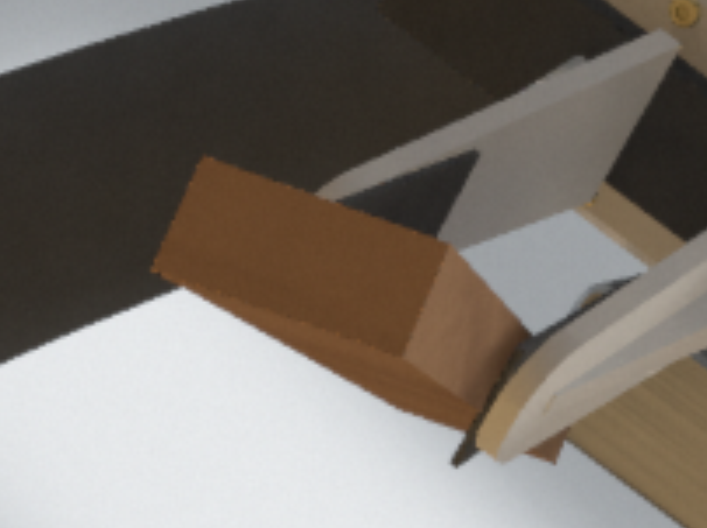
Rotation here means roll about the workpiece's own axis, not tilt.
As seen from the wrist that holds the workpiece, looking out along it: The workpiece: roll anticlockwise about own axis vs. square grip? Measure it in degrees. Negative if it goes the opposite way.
-18

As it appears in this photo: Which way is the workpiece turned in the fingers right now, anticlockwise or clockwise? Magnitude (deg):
anticlockwise, 18 degrees
